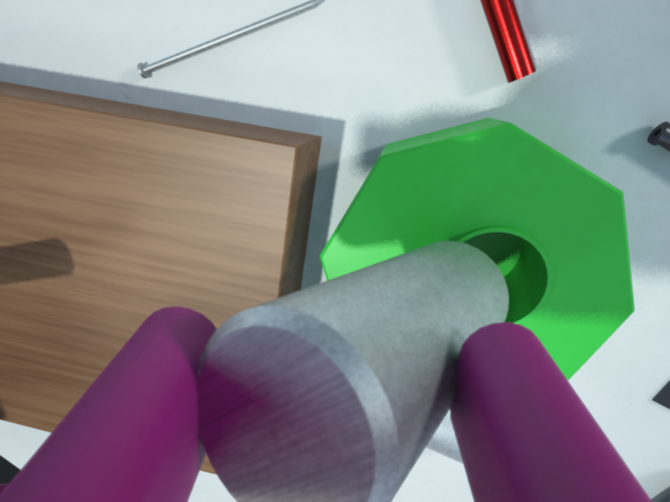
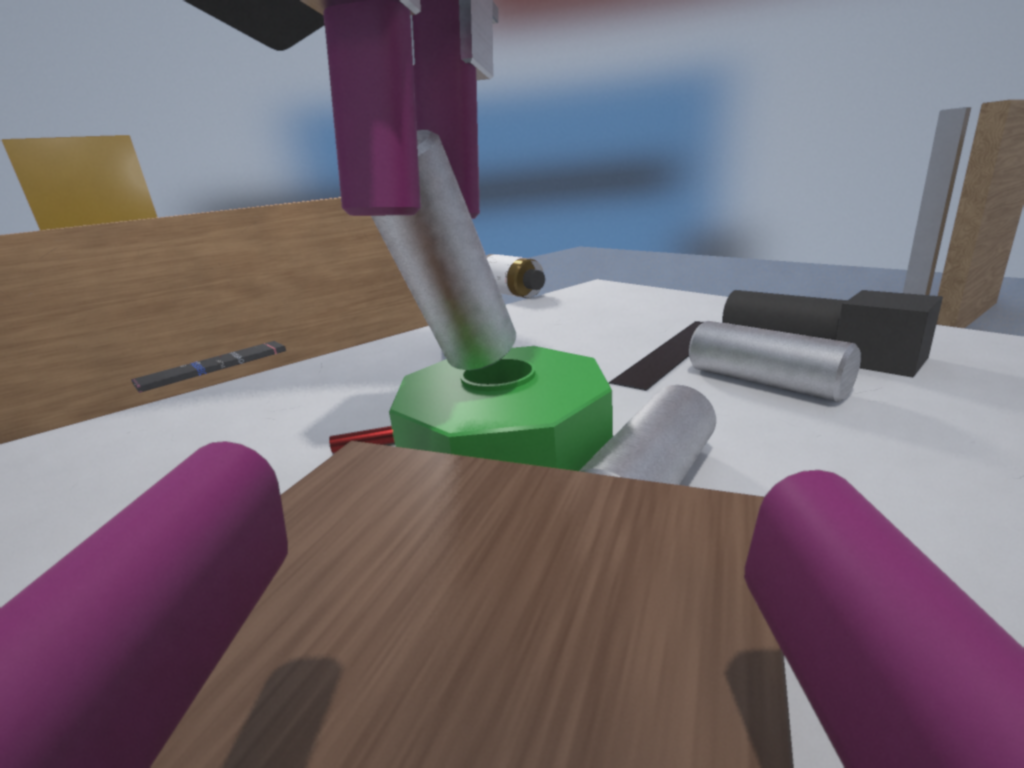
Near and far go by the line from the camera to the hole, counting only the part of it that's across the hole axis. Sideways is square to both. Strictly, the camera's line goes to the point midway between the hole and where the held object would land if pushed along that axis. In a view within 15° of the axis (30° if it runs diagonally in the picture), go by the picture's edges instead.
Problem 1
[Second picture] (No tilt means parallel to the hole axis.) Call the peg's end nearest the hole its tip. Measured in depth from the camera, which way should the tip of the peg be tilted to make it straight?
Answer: Toward the camera
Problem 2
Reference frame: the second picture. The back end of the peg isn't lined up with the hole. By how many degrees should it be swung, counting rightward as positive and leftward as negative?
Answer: +15°
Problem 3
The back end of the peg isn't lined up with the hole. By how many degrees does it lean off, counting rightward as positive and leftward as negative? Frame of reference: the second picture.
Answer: -15°
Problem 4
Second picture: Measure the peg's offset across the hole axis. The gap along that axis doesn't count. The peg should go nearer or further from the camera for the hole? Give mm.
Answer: Further, 13.0 mm.
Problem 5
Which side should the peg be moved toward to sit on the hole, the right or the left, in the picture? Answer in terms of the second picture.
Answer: right
